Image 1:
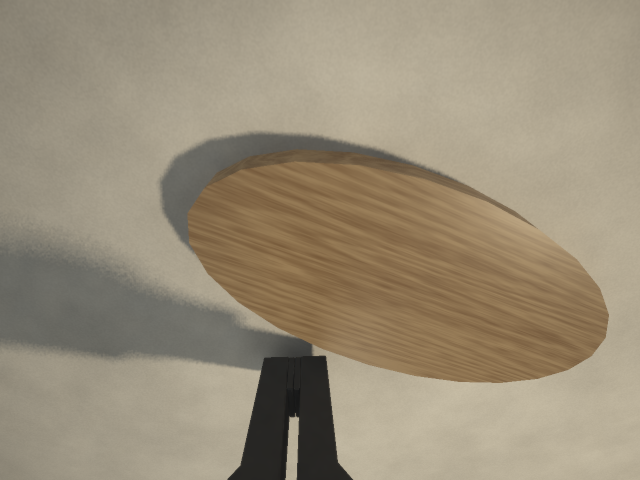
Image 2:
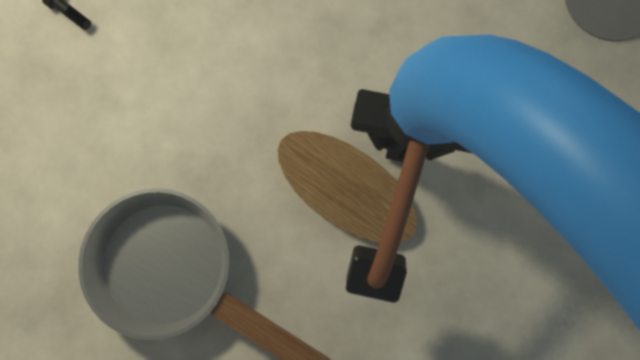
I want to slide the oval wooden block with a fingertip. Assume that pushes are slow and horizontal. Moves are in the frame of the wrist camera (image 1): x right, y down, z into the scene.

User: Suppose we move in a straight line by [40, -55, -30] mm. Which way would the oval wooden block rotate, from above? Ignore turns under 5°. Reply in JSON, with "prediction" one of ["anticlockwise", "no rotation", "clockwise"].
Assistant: {"prediction": "clockwise"}

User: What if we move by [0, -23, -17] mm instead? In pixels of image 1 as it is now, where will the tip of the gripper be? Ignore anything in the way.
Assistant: [292, 326]

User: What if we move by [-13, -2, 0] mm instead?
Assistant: [263, 367]
